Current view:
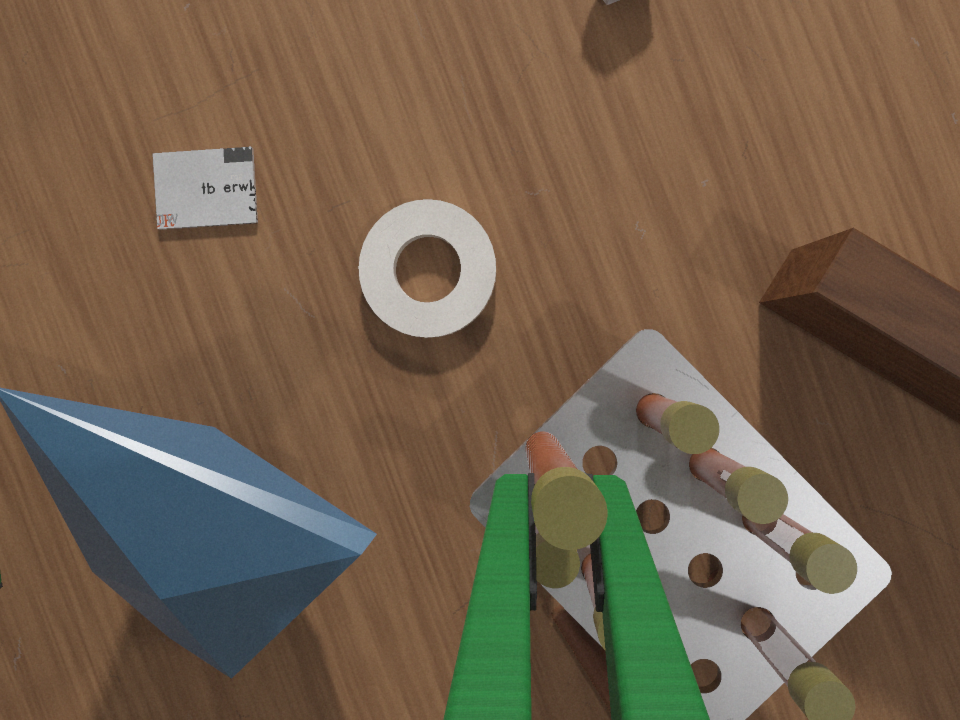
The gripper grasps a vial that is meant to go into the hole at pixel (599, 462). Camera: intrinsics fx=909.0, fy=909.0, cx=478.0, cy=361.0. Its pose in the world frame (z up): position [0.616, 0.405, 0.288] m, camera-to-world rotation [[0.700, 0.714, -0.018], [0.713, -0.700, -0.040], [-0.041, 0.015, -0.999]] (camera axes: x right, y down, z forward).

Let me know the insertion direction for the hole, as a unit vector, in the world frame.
[0.00, 0.00, -1.00]

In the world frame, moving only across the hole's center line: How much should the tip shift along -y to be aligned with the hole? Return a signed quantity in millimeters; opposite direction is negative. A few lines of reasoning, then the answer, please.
Move right ≈ 15.8 mm, along [0.70, 0.71, 0.00]
Move down in the image ≈ 5.8 mm, along [0.71, -0.70, 0.00]
y: 15.8 × 0.71 + 5.8 × -0.7 = 7.2 mm
Final answer: -7.2

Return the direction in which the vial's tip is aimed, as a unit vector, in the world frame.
[0.01, -0.02, -1.00]

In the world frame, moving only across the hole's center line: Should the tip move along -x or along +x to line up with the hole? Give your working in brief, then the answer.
Move right ≈ 15.8 mm, along [0.70, 0.71, 0.00]
Move down in the image ≈ 5.8 mm, along [0.71, -0.70, 0.00]
x: 15.8 × 0.7 + 5.8 × 0.71 = 15.2 mm
Final answer: +x

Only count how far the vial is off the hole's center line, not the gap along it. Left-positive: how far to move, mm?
-15.8 mm

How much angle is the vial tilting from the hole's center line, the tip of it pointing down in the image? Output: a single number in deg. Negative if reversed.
1

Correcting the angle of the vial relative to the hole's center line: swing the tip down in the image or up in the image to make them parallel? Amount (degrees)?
Up, 1°

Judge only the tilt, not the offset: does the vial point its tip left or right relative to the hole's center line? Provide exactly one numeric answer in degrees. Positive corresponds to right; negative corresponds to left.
-1

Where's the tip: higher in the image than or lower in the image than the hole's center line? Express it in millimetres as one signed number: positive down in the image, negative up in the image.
-5.8

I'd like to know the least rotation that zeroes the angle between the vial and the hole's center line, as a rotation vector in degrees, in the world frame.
[1, 0, 0]
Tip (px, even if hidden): [542, 448]
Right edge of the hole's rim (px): [617, 463]
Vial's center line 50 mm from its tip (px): [552, 471]
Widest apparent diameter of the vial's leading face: 31 px
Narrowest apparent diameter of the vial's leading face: 31 px
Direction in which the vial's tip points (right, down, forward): [0.03, 0.01, 1.00]

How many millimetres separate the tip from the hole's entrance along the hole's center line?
Can't tell exactly when looking along the axis: probably 13 to 39 mm. A look from the side would help.
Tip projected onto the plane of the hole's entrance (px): [540, 441]
